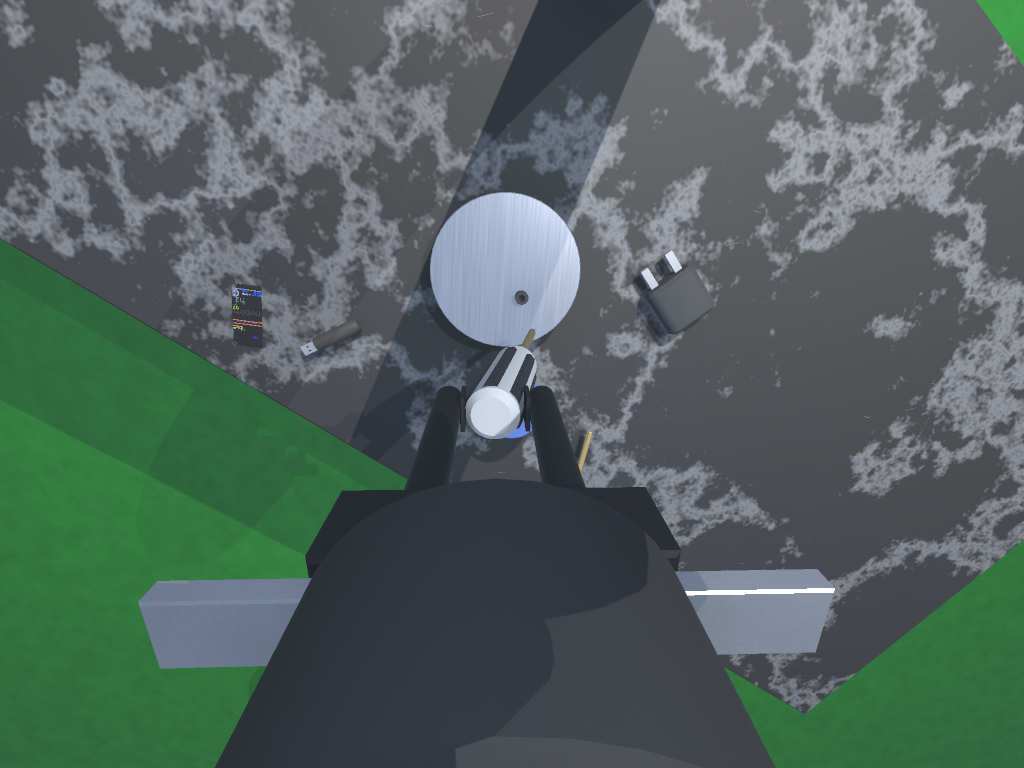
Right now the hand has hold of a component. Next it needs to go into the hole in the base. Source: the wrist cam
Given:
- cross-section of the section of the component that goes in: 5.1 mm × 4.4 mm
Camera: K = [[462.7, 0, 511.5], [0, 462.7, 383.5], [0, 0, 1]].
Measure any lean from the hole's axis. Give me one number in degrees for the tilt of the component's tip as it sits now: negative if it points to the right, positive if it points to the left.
-12°
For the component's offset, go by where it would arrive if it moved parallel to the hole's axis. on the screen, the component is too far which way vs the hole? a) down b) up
a
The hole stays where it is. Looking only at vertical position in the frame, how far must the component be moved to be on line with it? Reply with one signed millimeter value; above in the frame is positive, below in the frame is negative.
+17.7 mm
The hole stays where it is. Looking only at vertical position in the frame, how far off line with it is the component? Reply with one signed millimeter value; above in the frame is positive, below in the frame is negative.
-17.7 mm
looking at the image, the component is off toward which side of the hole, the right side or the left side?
the right side
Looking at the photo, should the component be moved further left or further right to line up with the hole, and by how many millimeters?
Further left, 4.7 mm
